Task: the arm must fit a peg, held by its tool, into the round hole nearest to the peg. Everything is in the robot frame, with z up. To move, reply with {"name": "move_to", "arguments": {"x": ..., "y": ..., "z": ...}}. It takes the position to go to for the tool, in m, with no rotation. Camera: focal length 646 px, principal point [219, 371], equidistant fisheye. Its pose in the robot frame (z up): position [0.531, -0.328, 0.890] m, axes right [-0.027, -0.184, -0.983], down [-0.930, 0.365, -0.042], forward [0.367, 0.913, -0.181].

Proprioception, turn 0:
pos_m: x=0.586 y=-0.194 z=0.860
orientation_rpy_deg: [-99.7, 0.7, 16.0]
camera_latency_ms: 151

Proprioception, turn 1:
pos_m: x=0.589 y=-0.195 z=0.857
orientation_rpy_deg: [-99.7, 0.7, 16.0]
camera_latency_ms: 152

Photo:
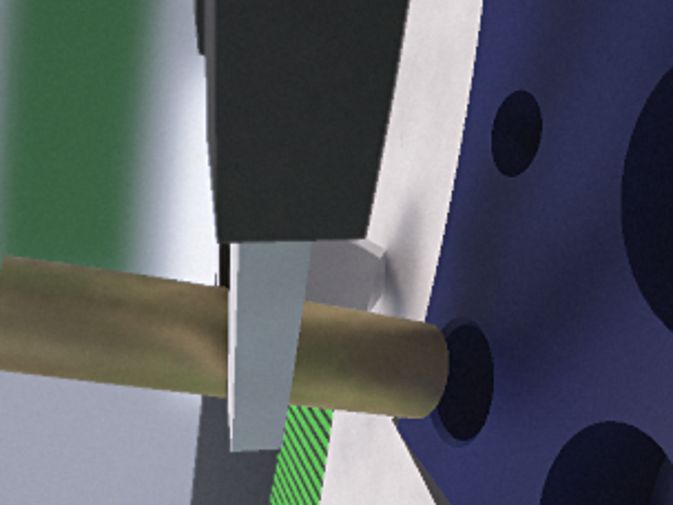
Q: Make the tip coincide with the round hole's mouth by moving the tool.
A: {"name": "move_to", "arguments": {"x": 0.585, "y": -0.198, "z": 0.848}}
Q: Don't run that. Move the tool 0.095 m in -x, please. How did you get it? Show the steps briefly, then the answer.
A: Now at x=0.589 y=-0.195 z=0.857
Move by x=-0.095 y=0.000 z=0.000
x: 0.589 - 0.095 = 0.494
y: -0.195 + 0.000 = -0.195
z: 0.857 + 0.000 = 0.857
Answer: {"name": "move_to", "arguments": {"x": 0.494, "y": -0.195, "z": 0.857}}
